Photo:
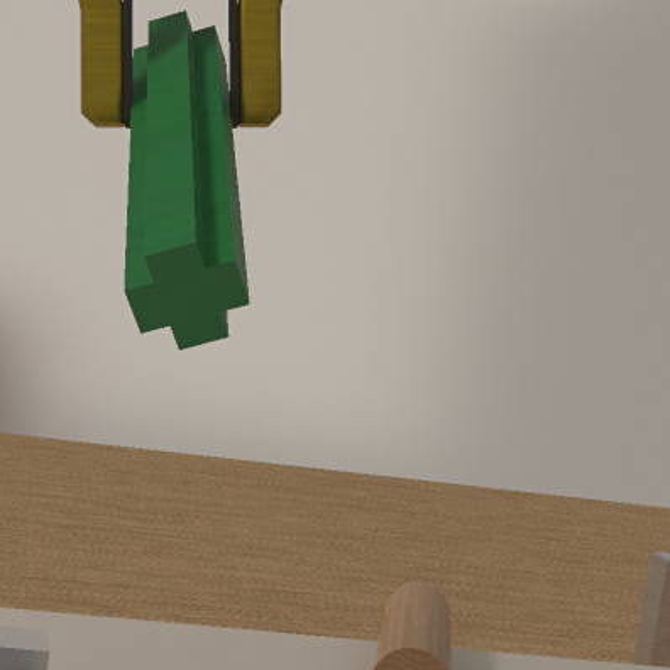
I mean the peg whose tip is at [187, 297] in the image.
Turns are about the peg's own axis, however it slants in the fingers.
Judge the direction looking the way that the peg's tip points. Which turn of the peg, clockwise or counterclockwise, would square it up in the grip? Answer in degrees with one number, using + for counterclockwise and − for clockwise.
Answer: +17
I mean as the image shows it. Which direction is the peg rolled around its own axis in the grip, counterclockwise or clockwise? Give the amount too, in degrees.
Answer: 17° counterclockwise
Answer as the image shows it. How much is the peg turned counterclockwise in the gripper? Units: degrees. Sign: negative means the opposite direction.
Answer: +17
